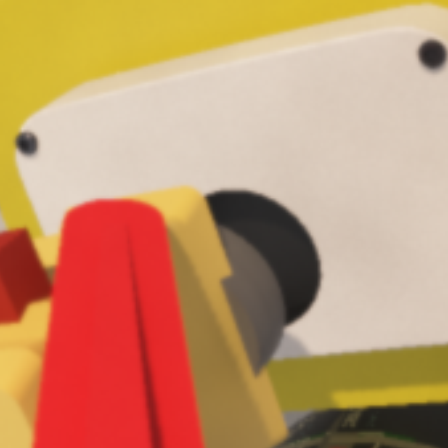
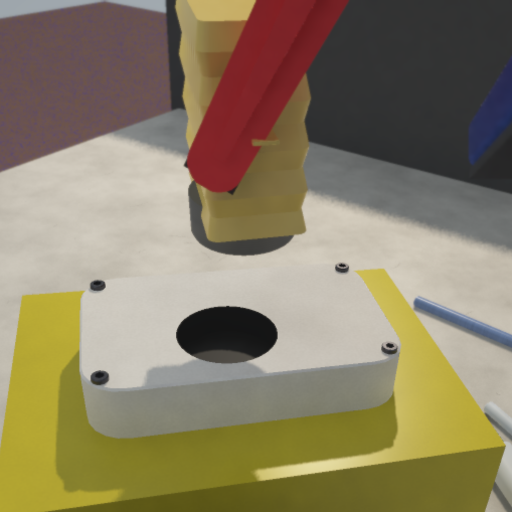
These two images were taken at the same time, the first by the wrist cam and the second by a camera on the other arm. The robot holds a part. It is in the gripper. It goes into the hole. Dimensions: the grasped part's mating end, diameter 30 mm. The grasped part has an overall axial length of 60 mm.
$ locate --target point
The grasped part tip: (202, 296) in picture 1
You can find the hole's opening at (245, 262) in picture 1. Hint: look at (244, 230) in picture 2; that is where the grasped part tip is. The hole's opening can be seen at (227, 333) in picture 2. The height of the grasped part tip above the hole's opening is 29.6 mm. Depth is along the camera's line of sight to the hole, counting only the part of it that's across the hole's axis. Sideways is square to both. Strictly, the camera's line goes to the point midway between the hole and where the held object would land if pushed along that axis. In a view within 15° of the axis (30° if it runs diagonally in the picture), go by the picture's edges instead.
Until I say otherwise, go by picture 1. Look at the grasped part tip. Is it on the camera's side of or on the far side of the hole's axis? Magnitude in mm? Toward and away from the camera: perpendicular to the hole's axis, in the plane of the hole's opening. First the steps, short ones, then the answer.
Picture 1: tip at (202, 296), hole at (245, 262)
Picture 2: tip at (244, 230), hole at (227, 333)
Let g be the gap along the axis, d the offset away from picture 1's camera, and s the offset to the right in picture 1
s ≈ -2.1 mm
In picture 1 it looks 8.7 mm out along the axis: 0.56 g + 0.83 d + 0.01 s = 8.7
In picture 2 it looks 29.1 mm out along the axis: 0.82 g - 0.41 d - 0.39 s = 29.1
Solving: g = 29.7 mm, d = -9.5 mm
Final answer: Camera's side, 9.5 mm

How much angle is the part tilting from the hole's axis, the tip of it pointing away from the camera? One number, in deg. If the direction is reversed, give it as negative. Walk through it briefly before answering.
Tip at (202, 296)
10 mm back along its center line: (176, 327)
If it were straight, that would be at (177, 326)
The difference has a component of 2.3 px away from the camera
At about 4.98 px/mm, that's 2.3 / 4.98 = 0.5 mm
Its back end leans asin(0.5 / 10) = 3° that way, so its tip points towards the camera
Final answer: -3
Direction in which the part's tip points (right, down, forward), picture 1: [0.43, -0.58, 0.70]
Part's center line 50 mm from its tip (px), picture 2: (239, 43)
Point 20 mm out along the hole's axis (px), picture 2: (226, 274)
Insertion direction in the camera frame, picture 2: [-0.06, 0.81, 0.59]
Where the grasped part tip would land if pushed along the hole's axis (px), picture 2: (243, 317)
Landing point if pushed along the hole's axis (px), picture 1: (263, 222)

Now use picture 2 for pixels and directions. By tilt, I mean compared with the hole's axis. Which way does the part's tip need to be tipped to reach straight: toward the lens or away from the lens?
Toward the lens, by 2°.

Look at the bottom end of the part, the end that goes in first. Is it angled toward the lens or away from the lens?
away
